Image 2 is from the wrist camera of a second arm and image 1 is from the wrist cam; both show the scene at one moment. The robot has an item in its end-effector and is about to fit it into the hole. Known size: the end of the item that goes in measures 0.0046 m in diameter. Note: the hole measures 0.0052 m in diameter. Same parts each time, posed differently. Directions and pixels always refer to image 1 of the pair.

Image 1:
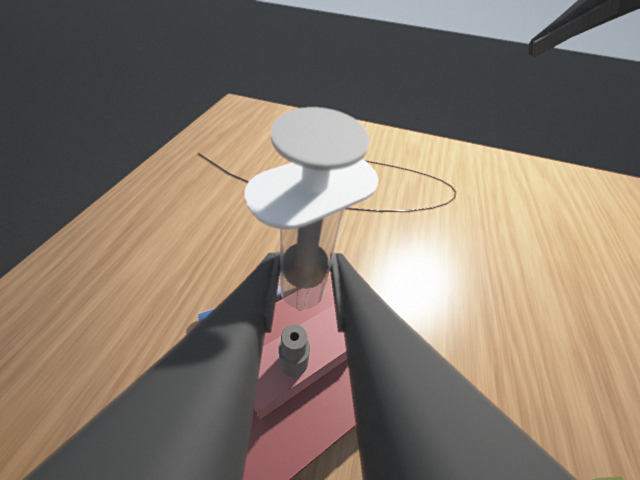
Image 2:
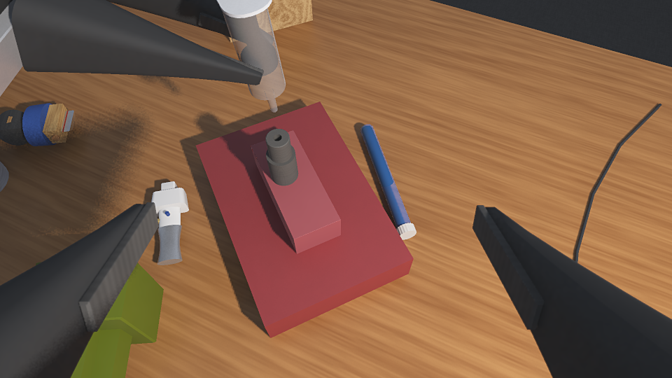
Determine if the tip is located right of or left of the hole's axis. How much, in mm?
right, 2 mm

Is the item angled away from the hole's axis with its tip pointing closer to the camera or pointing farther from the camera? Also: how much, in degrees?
farther, 3°

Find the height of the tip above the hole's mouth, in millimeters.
28 mm

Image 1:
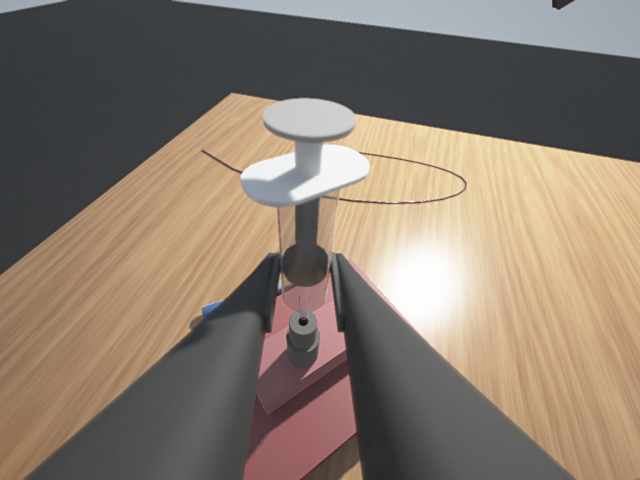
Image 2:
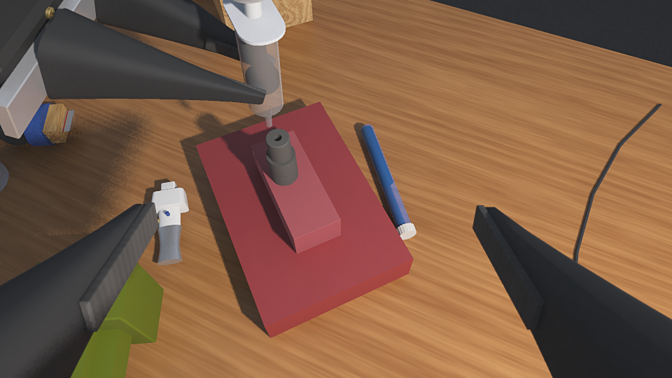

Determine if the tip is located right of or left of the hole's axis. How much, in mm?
0 mm

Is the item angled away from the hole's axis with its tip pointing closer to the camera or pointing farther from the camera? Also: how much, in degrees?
closer, 3°

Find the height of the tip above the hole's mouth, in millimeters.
12 mm

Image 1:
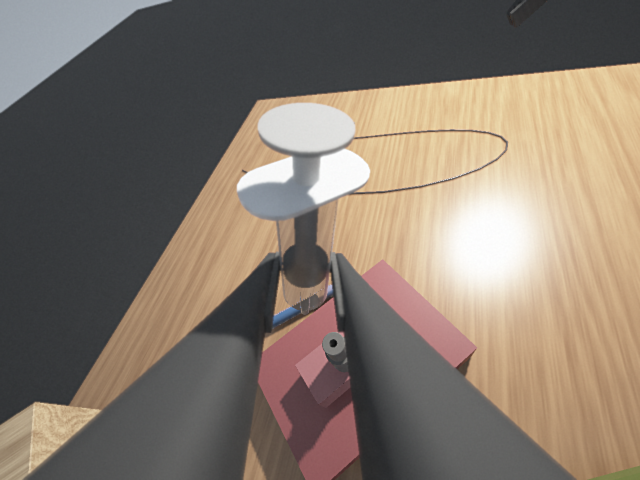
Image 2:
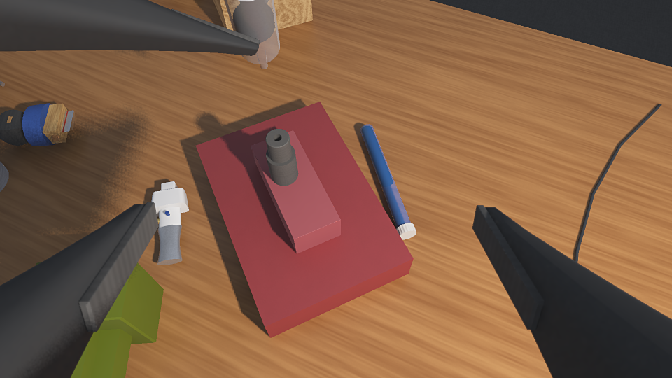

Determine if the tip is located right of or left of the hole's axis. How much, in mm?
left, 2 mm

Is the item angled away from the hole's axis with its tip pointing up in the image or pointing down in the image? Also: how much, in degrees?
down, 6°

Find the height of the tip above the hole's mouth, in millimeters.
56 mm

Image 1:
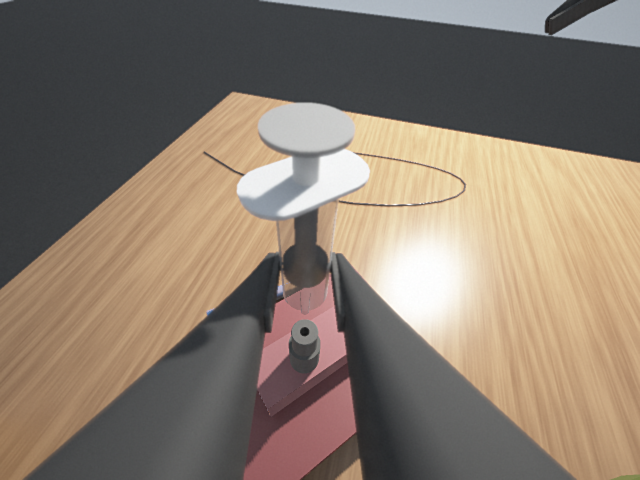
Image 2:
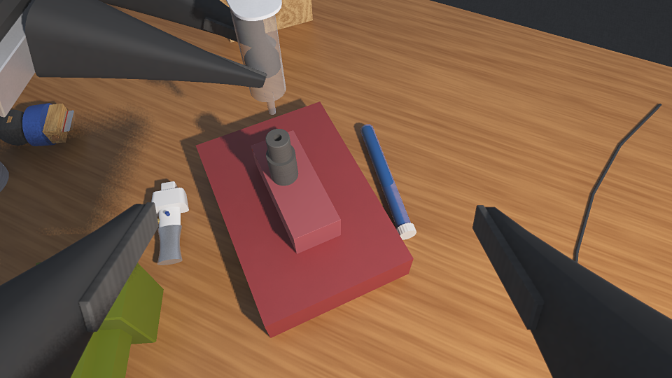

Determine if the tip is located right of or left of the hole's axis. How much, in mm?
0 mm

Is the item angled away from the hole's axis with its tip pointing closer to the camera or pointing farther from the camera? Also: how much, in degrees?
0°

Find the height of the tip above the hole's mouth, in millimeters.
23 mm

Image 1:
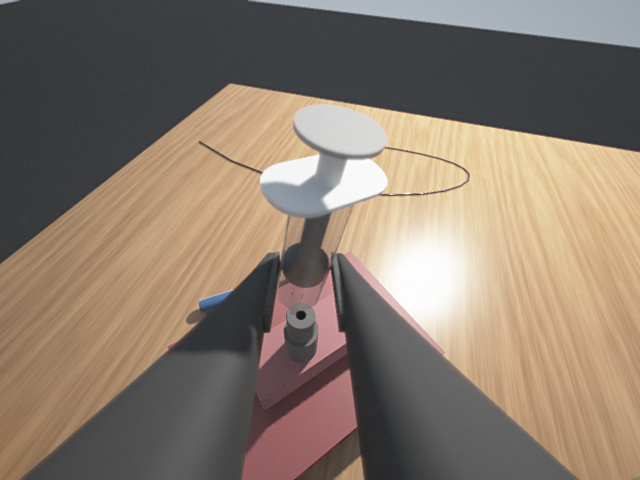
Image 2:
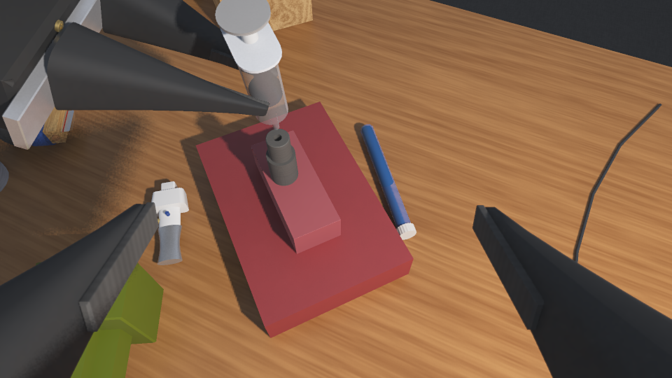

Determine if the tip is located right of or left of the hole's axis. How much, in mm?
left, 4 mm

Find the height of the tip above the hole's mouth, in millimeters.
5 mm
